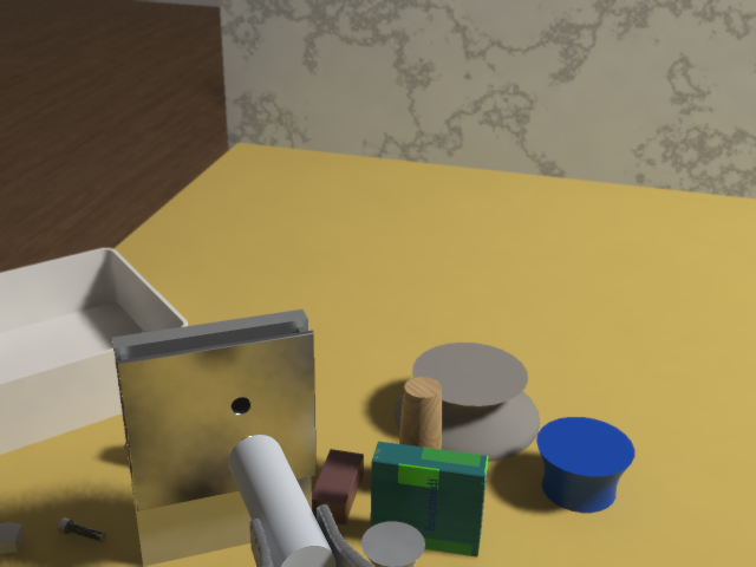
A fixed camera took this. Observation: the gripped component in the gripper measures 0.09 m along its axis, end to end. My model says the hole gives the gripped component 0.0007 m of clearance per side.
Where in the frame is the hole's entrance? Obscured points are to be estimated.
(241, 405)
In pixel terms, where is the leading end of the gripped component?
(248, 443)
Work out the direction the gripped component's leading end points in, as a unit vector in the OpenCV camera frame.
[-0.36, -0.38, 0.85]
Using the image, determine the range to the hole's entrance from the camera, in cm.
46.3 cm
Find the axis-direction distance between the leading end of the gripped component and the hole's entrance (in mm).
36.5 mm
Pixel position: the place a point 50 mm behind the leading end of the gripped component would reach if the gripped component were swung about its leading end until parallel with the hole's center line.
(274, 516)
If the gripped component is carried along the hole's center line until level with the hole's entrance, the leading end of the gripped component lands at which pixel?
(232, 397)
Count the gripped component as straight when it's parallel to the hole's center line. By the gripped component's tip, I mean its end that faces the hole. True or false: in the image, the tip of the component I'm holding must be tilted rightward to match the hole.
True
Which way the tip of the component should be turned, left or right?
It should be turned to the right.
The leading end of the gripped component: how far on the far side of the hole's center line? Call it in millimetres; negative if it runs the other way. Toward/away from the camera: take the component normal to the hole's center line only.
-6.3
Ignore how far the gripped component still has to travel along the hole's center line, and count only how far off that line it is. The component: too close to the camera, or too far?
Too close
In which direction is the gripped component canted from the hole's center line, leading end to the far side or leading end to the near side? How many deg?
far side, 4 degrees
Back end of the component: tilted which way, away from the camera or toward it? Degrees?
Toward the camera, 4°
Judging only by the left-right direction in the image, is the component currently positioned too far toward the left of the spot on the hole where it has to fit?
Yes
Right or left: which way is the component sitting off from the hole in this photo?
left
